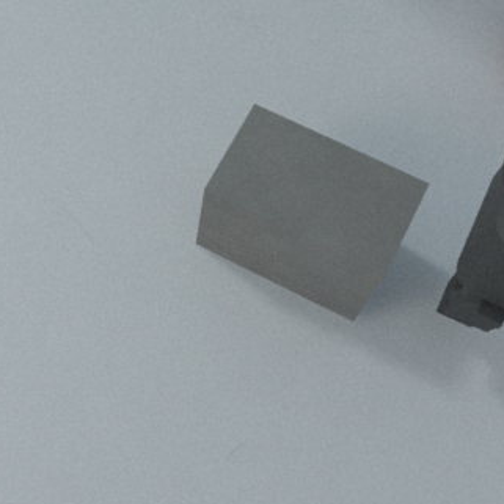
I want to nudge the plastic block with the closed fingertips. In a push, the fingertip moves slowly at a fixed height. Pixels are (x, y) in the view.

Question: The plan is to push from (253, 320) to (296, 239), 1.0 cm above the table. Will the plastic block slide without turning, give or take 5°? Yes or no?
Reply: Yes
